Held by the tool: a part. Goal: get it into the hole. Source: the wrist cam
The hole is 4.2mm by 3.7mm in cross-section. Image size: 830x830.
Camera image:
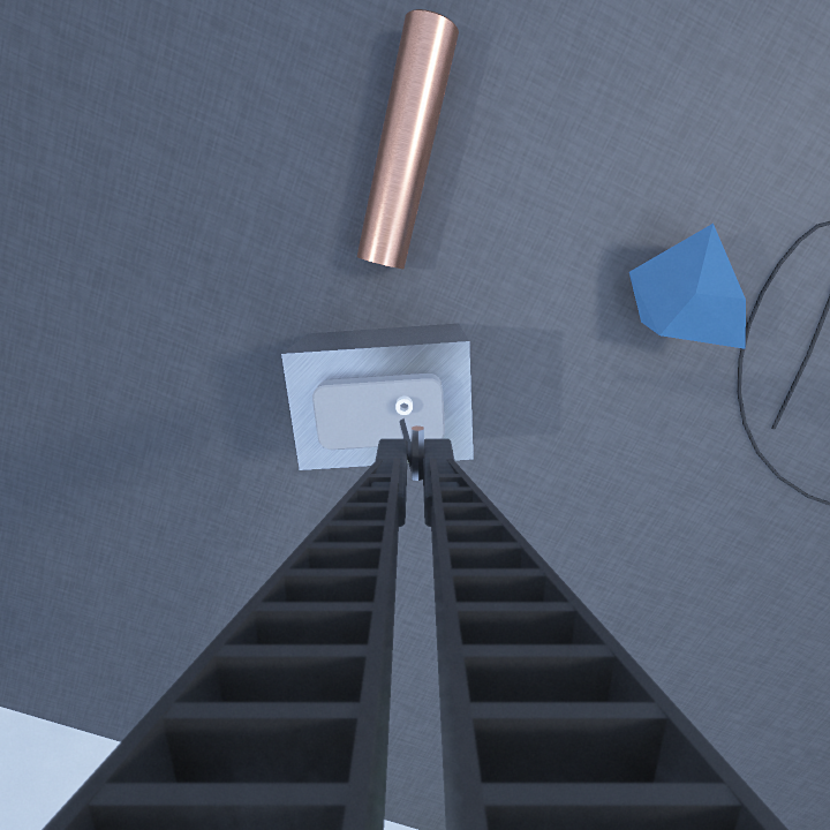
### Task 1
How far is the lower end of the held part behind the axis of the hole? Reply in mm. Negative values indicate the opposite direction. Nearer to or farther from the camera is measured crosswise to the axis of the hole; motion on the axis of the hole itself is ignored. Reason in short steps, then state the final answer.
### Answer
Tip at (403, 423), hole at (404, 407)
Gap along the axis ≈ 40.3 mm
Pushed straight in, it lands at (405, 391)
Its miss has a component of 15.9 px toward the viewer
Scale that way ≈ 2.26 px/mm
Offset = 15.9 / 2.26 = 7.0 mm
Final answer: -7.0

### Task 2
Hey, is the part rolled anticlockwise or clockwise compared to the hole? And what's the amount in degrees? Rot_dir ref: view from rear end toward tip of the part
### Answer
Unclear from this view: probably between 10° clockwise and 22° anticlockwise. A closer look or another angle would help.

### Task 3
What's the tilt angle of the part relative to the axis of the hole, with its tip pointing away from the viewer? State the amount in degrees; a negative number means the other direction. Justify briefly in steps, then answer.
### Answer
Tip at (403, 423)
30 mm back along its center line: (414, 460)
If it were straight, that would be at (401, 457)
The difference has a component of 2.8 px away from the viewer
At about 3.21 px/mm, that's 2.8 / 3.21 = 0.9 mm
Its rear end leans asin(0.9 / 30) = 2° that way, so its tip points toward the viewer
Final answer: -2

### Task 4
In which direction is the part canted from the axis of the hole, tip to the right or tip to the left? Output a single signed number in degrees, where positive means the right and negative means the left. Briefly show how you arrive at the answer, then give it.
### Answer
Tip at (403, 423)
30 mm back along its center line: (414, 460)
If it were straight, that would be at (401, 457)
The difference has a component of 13.0 px to the right
At about 3.48 px/mm, that's 13.0 / 3.48 = 3.7 mm
Its rear end leans asin(3.7 / 30) = 7° that way, so its tip points to the left
Final answer: -7

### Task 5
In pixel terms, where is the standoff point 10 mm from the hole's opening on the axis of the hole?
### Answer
(403, 414)

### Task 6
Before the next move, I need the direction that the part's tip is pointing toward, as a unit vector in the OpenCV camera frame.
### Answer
[-0.12, -0.35, 0.93]

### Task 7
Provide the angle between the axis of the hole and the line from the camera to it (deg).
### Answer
18°

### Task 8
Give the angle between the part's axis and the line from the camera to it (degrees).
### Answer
22°

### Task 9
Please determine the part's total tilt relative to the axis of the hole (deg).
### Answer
7°
